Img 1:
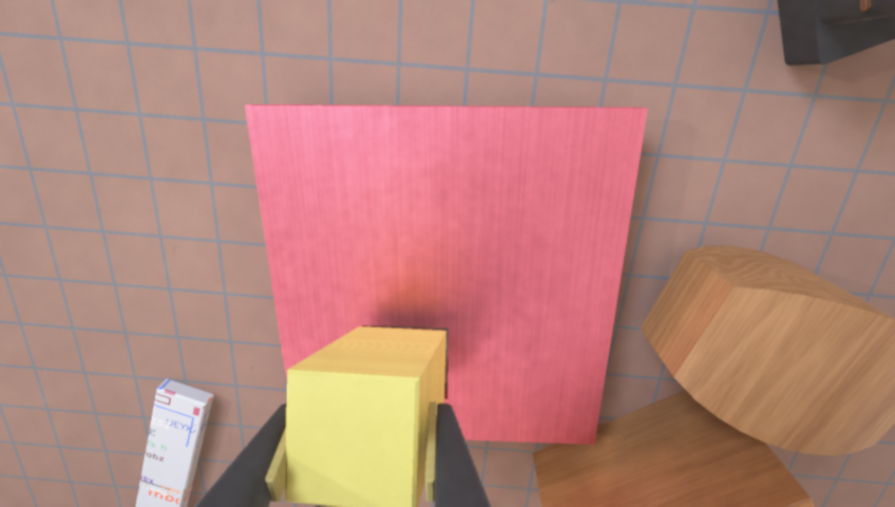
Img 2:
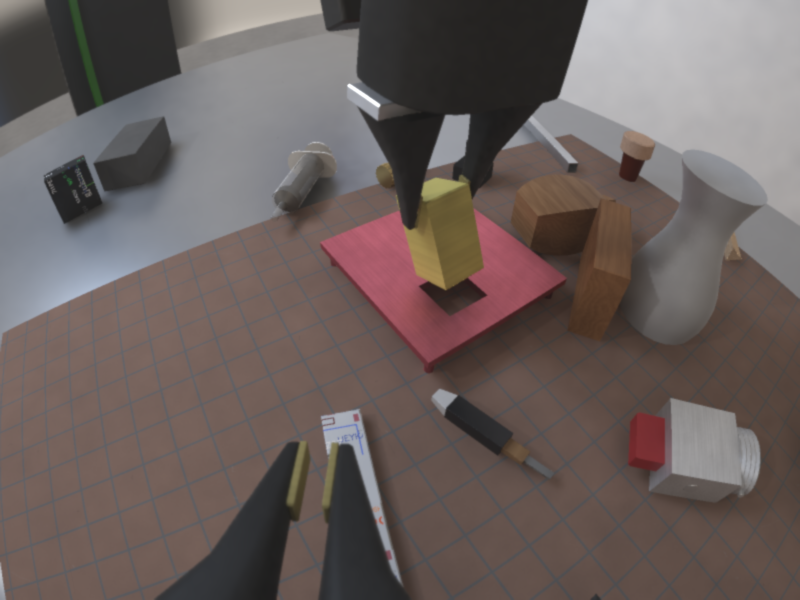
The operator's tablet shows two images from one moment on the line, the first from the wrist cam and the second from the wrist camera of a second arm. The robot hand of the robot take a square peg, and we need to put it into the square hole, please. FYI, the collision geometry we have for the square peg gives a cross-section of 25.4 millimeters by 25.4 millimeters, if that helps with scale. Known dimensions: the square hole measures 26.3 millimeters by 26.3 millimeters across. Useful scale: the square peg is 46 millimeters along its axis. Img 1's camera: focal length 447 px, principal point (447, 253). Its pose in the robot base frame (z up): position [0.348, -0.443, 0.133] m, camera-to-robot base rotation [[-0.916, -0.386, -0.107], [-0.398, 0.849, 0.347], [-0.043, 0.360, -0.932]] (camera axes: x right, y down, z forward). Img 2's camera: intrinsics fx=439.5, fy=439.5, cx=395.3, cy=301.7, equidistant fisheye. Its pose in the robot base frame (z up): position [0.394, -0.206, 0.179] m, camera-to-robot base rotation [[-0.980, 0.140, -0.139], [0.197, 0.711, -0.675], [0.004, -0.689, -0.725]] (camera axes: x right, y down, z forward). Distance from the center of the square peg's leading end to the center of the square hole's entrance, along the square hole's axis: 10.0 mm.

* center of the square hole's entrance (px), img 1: (406, 363)
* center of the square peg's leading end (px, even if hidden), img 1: (401, 372)
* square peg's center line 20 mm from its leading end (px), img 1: (384, 395)
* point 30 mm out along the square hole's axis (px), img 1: (390, 434)
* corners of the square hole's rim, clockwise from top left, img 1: (361, 325), (448, 327), (448, 399), (367, 396)
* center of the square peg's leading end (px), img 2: (450, 272)
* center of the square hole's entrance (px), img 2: (453, 290)
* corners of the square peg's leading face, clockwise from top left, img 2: (418, 275), (453, 256), (482, 269), (446, 290)
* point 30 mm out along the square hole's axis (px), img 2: (458, 246)
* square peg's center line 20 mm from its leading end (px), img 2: (442, 238)
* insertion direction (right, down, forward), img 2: [0.00, 0.69, 0.73]
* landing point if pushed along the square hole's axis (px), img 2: (448, 286)
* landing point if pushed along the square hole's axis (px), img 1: (405, 352)
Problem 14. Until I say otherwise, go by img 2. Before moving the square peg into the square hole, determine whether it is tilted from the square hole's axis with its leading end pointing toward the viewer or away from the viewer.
toward
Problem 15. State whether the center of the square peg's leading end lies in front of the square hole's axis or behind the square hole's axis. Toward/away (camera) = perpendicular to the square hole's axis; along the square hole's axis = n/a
behind
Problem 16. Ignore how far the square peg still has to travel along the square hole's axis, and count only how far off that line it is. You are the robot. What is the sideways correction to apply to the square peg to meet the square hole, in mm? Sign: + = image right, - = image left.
+2.8 mm
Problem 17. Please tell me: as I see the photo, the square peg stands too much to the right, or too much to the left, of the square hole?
Too much to the left
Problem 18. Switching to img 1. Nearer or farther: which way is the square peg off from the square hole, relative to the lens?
Nearer
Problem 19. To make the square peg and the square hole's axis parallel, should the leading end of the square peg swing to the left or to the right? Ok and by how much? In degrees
8° left
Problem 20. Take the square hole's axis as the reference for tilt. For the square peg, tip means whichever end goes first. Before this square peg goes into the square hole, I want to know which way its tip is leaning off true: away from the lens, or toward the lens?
Away from the lens
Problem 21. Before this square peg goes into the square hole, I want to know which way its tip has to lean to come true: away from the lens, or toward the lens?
Toward the lens
